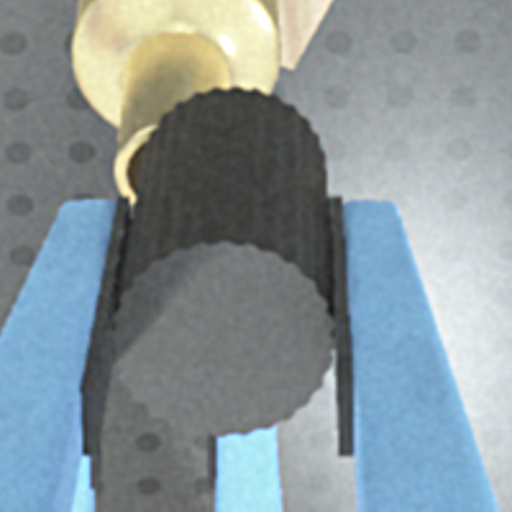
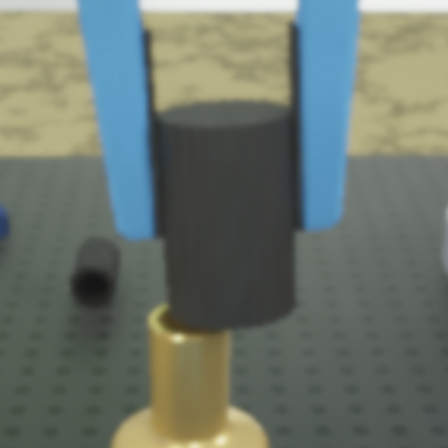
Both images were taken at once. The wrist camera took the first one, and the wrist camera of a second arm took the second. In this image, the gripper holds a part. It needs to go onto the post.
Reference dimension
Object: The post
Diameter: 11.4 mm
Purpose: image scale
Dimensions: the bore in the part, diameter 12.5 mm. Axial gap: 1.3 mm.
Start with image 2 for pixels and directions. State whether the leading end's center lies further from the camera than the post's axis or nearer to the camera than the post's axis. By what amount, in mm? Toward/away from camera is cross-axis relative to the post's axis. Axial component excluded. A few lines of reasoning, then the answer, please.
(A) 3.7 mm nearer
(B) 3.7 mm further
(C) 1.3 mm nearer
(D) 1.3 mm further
Image 2: leading end at (232, 306), post at (189, 318)
Image 1: leading end at (234, 170), post at (173, 172)
Let g be the gap along the axis, d the offset away from image 2's camera, and s the offset to the right in image 2
s ≈ 6.0 mm
In image 2 it looks 1.8 mm out along the axis: 0.88 g + 0.48 d - 0.01 s = 1.8
In image 1 it looks -0.3 mm out along the axis: 0.59 g - 0.81 d - 0.01 s = -0.3
Solving: g = 1.4 mm, d = 1.3 mm
Answer: D
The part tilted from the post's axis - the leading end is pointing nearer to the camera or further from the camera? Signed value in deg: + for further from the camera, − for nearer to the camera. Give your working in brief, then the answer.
If it were straight, the part would be seen about 62° from end-on
It's seen about 69° from end-on
Its tail end leans 69 - 62 = 7° further from the camera, so its leading end points nearer to the camera
Answer: -7
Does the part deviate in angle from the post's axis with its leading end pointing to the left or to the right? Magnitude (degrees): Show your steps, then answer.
Leading end at (232, 306)
20 mm back along its center line: (226, 167)
If it were straight, that would be at (233, 173)
The difference has a component of 7.5 px to the left
At about 7.46 px/mm, that's 7.5 / 7.46 = 1.0 mm
Its tail end leans asin(1.0 / 20) = 3° that way, so its leading end points to the right
Answer: 3 degrees right
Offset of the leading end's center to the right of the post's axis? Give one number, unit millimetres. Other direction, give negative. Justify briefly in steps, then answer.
Leading end at (232, 306), post at (189, 318)
Gap along the axis ≈ 1.3 mm
Pushed straight on, it lands at (231, 314)
Its miss has a component of 42.5 px to the right
Scale that way ≈ 7.1 px/mm
Offset = 42.5 / 7.1 = 6.0 mm
Answer: 6.0
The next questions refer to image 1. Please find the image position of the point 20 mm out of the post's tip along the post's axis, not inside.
(168, 313)
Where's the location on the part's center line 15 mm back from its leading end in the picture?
(228, 255)
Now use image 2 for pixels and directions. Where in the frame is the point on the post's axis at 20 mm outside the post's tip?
(188, 186)
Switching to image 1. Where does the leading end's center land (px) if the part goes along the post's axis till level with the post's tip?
(233, 162)
